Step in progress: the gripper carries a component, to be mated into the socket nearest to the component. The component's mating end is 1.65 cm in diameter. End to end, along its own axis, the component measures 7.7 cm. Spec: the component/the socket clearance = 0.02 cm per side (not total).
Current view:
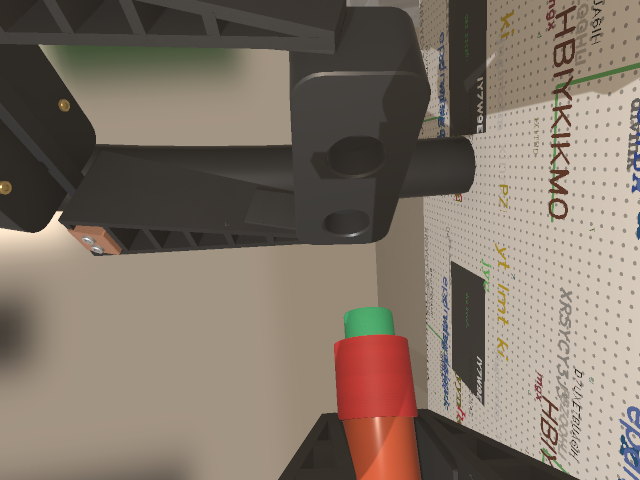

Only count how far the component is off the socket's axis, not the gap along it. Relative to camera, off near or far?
Far
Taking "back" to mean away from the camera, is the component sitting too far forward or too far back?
too far back
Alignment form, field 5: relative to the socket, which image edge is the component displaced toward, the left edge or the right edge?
Right edge
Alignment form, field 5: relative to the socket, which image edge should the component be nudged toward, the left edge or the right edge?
Left edge
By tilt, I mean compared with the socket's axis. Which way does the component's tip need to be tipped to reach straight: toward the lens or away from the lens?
Away from the lens, by 4°.
